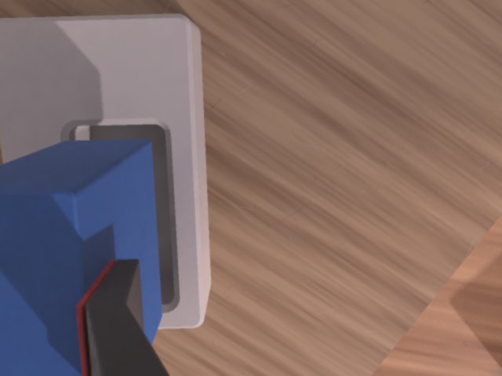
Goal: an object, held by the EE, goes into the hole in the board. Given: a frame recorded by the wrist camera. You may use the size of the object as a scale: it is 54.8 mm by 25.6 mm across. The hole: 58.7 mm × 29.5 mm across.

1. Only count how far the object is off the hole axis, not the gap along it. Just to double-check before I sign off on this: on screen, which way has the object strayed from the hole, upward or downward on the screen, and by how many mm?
Downward, 1 mm
